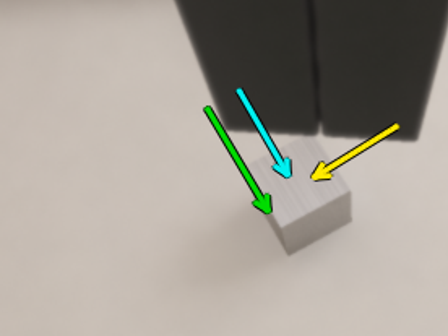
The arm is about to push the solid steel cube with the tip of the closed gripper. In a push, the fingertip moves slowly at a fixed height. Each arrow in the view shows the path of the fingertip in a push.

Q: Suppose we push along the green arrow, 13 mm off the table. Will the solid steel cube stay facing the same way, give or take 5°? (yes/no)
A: no
